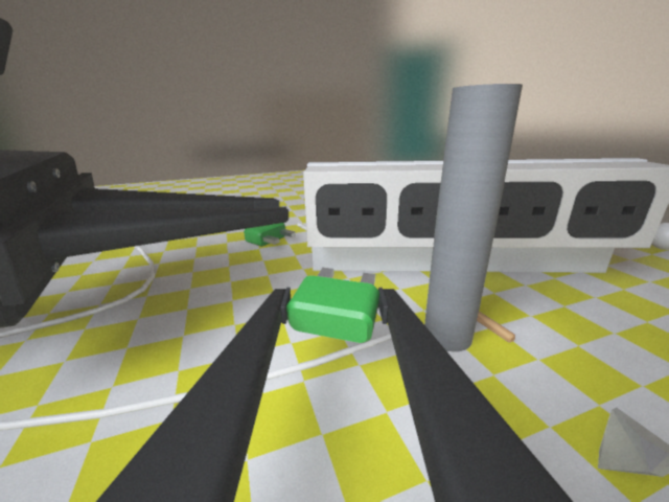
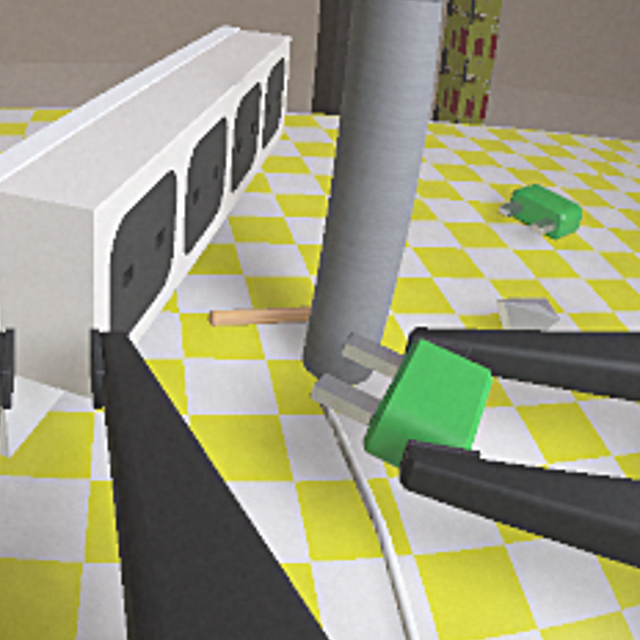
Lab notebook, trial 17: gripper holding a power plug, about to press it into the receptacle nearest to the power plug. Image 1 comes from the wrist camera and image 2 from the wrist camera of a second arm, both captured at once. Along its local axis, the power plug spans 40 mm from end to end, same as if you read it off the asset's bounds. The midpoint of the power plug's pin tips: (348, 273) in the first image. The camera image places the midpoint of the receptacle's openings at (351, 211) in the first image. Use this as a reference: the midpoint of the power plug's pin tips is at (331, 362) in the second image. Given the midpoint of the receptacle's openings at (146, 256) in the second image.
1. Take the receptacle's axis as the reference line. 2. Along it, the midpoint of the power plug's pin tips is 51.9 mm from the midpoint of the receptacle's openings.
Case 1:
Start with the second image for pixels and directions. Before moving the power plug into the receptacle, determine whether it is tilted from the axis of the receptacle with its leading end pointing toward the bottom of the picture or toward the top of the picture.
Up
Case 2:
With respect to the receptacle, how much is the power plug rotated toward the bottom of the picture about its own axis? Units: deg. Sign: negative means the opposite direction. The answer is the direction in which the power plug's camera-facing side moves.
-1
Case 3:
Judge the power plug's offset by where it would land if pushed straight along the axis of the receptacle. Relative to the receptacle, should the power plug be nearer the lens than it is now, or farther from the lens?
Nearer
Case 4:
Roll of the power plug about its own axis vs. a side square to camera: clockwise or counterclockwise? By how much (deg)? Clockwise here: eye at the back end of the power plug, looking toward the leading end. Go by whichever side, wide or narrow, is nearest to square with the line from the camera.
35 degrees counterclockwise
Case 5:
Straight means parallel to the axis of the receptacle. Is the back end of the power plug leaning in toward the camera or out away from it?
toward
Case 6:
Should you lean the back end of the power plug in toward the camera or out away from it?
away
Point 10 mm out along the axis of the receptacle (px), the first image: (350, 216)
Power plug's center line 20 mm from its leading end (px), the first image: (339, 296)
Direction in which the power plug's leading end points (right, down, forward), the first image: [0.26, -0.48, 0.84]
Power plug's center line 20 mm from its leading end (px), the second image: (402, 396)
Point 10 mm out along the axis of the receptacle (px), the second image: (182, 265)
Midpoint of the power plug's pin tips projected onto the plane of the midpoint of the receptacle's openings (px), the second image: (142, 316)
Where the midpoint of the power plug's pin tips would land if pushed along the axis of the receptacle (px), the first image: (349, 237)
